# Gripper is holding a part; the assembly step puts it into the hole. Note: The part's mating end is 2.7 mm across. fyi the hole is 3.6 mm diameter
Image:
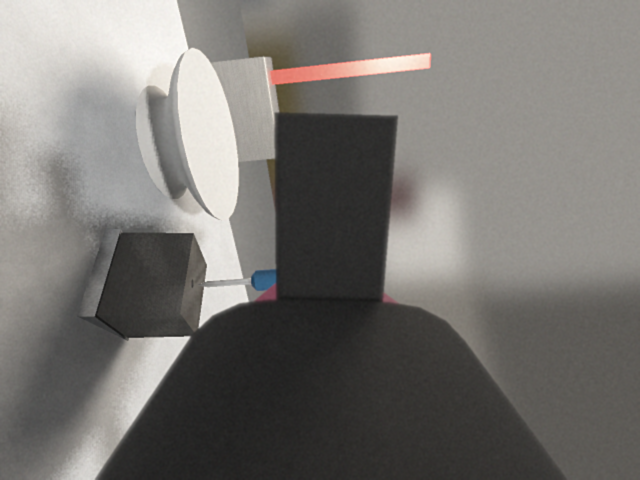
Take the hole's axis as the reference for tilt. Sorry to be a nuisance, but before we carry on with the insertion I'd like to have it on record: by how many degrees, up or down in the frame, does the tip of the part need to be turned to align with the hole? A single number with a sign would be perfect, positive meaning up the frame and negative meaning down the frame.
+4°
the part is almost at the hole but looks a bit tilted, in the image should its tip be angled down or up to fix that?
its tip should be angled up.
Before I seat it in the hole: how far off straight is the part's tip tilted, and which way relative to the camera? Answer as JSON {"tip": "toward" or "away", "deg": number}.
{"tip": "away", "deg": 7}
